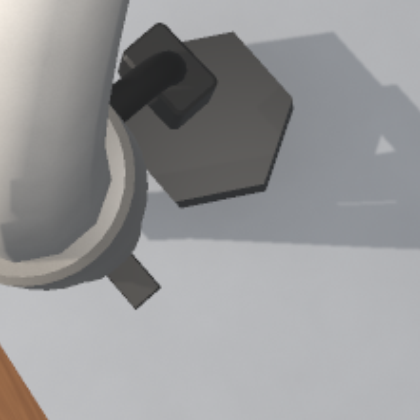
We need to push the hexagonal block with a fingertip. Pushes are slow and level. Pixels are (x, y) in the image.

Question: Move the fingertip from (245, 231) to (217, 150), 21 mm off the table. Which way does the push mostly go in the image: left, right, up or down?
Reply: up

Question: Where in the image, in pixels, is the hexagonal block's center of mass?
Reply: (206, 121)

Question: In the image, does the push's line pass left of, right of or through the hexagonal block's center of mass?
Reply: Through it

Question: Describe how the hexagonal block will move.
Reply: It slides along with almost no turn.
